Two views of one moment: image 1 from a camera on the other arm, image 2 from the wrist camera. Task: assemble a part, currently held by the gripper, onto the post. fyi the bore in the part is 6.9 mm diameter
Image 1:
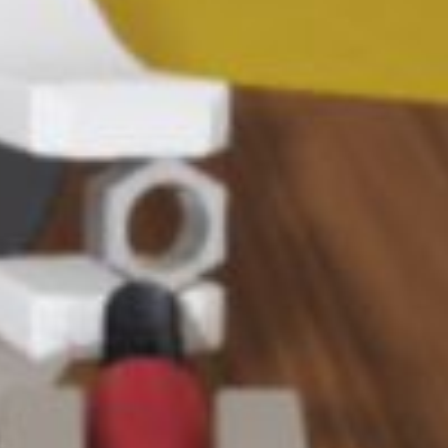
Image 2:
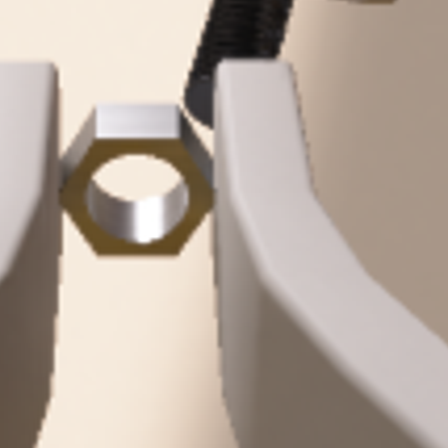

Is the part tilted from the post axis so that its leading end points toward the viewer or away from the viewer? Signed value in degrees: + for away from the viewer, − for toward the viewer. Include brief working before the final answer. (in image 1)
Leading end at (167, 227)
10 mm back along its center line: (120, 209)
If it were straight, that would be at (164, 178)
The difference has a component of 24.5 px away from the viewer
At about 11.73 px/mm, that's 24.5 / 11.73 = 2.1 mm
Its rear end leans asin(2.1 / 10) = 12° that way, so its leading end points toward the viewer
Answer: -12
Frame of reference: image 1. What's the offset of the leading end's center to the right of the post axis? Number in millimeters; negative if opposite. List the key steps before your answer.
Leading end at (167, 227), post at (140, 313)
Gap along the axis ≈ 4.6 mm
Pushed straight on, it lands at (169, 251)
Its miss has a component of 31.4 px to the right
Scale that way ≈ 13.6 px/mm
Offset = 31.4 / 13.6 = 2.3 mm
Answer: +2.3
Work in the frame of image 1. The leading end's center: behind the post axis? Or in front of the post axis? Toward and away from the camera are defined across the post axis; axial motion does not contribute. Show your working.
Image 1: leading end at (167, 227), post at (140, 313)
Image 2: leading end at (137, 159), post at (221, 107)
Let g be the gap along the axis, d the offset away from image 1's camera, and s the offset to the right in image 1
s ≈ 2.3 mm
In image 1 it looks 6.4 mm out along the axis: 0.43 g - 0.9 d + 0.02 s = 6.4
In image 2 it looks 5.2 mm out along the axis: 0.77 g - 0.05 d + 0.64 s = 5.2
Solving: g = 4.5 mm, d = -4.9 mm
Answer: in front
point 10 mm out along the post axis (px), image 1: (139, 259)
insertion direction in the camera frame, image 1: [0.01, 0.50, -0.87]
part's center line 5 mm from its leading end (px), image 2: (137, 197)
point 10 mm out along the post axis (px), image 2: (189, 217)
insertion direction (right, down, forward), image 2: [0.25, -0.73, 0.63]
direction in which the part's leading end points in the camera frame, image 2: [0.00, -0.49, 0.87]
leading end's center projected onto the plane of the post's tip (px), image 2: (152, 112)
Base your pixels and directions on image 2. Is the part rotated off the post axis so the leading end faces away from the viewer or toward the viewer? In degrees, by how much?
away, 23°
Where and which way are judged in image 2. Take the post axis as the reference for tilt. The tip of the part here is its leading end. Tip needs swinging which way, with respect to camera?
Toward the camera.
